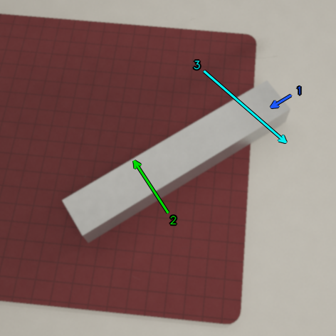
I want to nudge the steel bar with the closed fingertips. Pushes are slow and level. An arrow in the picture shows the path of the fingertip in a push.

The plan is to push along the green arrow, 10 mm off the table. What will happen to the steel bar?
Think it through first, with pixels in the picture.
The push goes from [167, 212] to [134, 161].
In the picture, it goes mostly up.
The center of mass is at [180, 158].
The push's line passes left of the center of mass.
Pushing up, left of the center of mass, turns it clockwise.
Answer: It slides, and turns clockwise by about 20° (seen from above).
